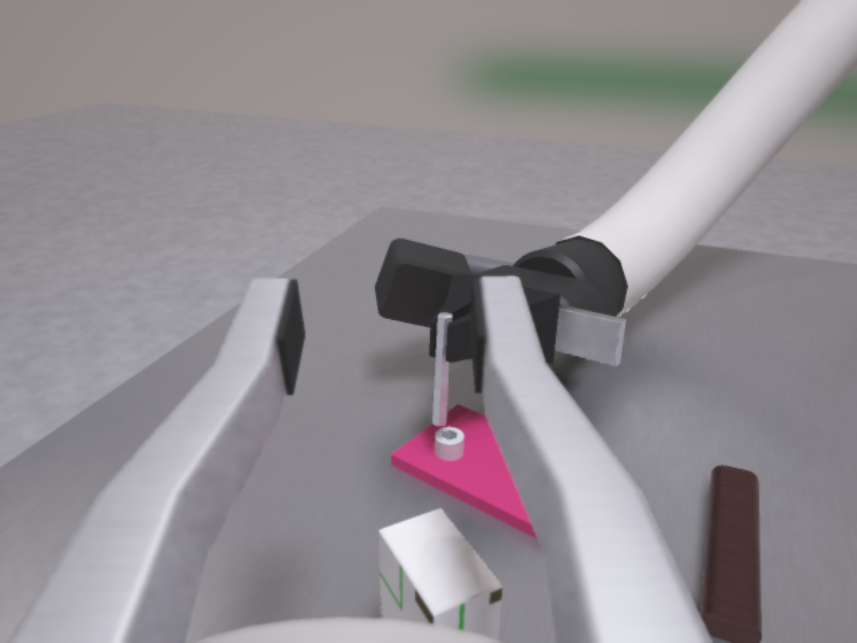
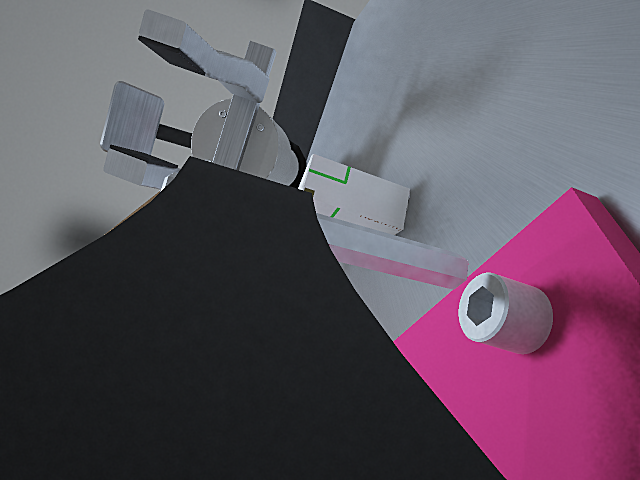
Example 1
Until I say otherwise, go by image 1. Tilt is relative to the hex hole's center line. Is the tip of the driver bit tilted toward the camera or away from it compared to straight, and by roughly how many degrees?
Toward the camera, 9°
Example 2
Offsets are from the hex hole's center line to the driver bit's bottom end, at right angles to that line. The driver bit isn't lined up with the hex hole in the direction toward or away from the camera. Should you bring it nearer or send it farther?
Farther
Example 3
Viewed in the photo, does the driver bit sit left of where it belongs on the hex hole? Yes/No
Yes
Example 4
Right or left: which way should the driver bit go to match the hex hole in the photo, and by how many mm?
Right, 4.4 mm
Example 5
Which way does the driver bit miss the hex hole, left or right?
left
